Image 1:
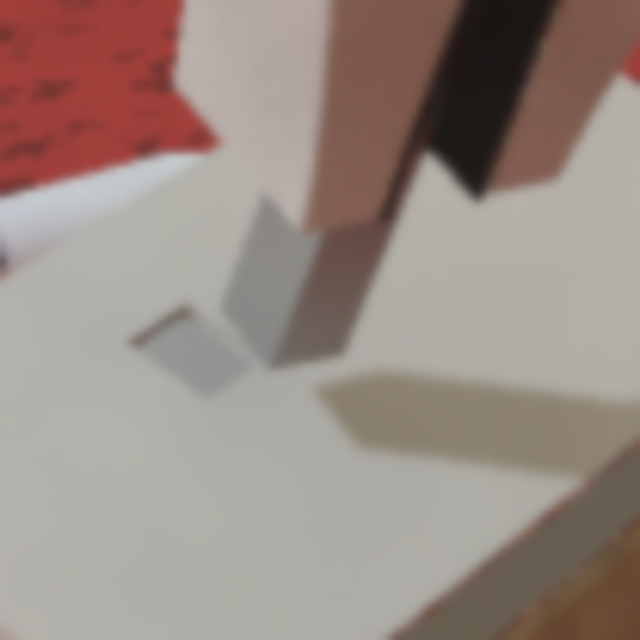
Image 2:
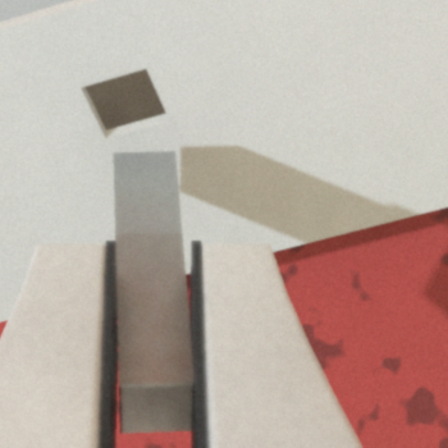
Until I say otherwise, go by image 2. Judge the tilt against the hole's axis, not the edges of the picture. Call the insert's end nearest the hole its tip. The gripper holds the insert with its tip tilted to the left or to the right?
The tip is tilted to the left.
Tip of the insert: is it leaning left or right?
Left.
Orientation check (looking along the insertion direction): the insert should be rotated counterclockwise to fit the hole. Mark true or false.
True
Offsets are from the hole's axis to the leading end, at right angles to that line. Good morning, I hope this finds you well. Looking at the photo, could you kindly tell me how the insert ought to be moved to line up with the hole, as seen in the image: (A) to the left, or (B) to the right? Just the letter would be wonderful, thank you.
A
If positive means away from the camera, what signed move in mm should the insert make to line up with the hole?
-5.6 mm
